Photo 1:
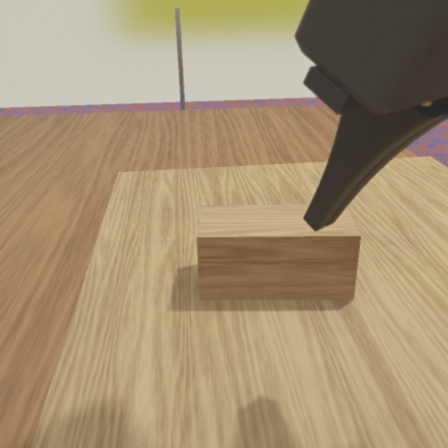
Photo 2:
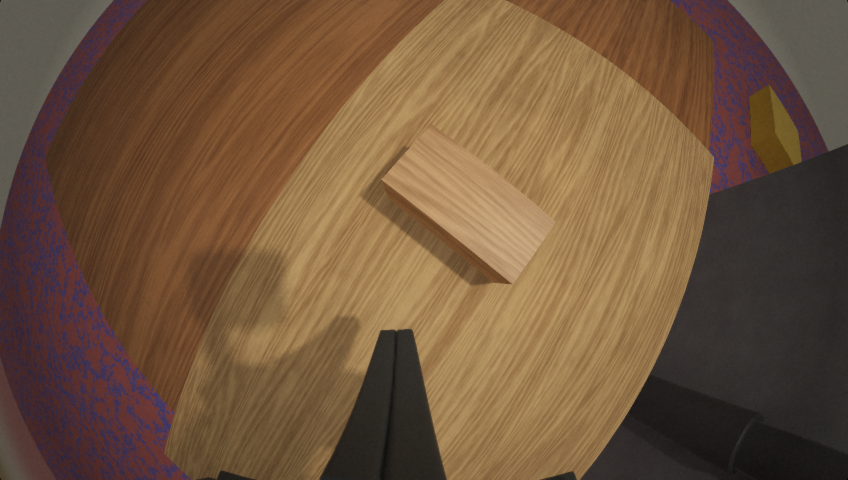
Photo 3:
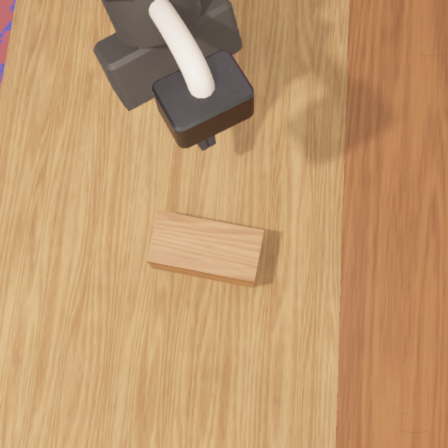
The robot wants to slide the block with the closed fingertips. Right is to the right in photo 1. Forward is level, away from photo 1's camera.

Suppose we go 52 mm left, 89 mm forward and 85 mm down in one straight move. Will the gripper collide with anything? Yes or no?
Yes
